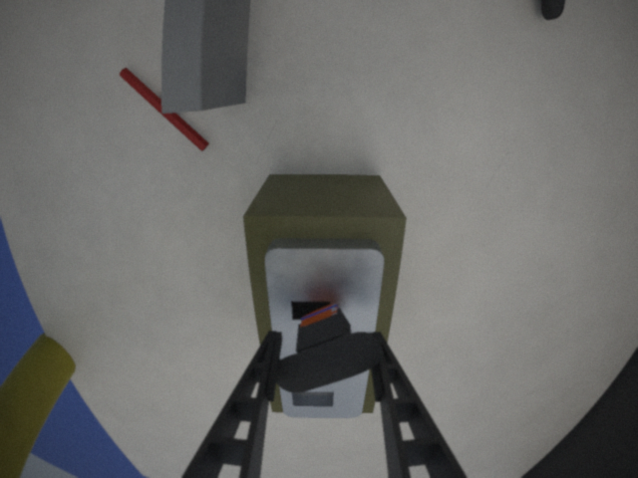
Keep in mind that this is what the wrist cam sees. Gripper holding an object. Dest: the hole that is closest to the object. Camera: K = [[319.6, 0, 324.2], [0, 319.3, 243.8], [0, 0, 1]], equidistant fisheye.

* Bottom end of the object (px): (324, 311)
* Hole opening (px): (310, 311)
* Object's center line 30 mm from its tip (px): (324, 359)
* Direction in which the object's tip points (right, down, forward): [0.00, -0.45, 0.89]
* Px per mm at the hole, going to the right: 2.2
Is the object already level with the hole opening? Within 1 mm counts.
Yes
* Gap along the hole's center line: 0.4 mm
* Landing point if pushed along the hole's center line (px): (324, 311)
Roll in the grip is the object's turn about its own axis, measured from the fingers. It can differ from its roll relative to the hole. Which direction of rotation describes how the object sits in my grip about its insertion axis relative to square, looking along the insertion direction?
Counterclockwise
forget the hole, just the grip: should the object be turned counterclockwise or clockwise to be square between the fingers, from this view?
clockwise
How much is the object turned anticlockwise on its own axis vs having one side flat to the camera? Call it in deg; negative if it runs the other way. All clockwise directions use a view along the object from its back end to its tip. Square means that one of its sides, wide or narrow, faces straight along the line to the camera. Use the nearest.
28
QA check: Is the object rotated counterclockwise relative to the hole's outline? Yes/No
Yes
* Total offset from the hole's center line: 6.3 mm
